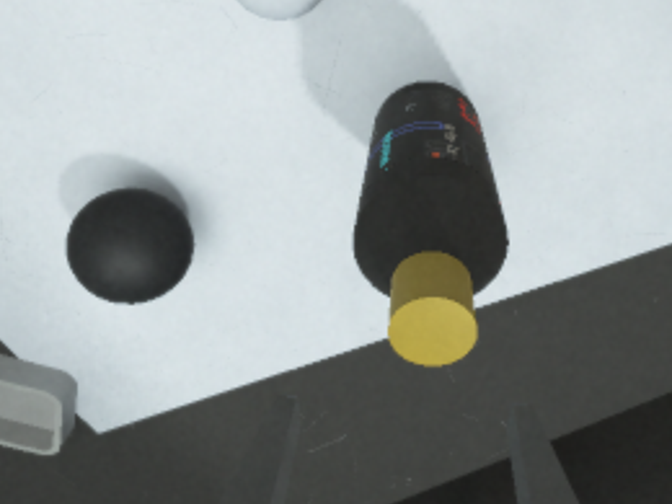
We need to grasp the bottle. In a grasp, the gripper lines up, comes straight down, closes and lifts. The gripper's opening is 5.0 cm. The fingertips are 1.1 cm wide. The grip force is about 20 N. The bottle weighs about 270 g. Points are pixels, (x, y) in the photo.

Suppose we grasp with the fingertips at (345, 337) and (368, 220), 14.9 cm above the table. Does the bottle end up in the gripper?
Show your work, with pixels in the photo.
Way in: clear.
Between the pads: nothing. They close 0.7 cm to the side of it.
Answer: No.
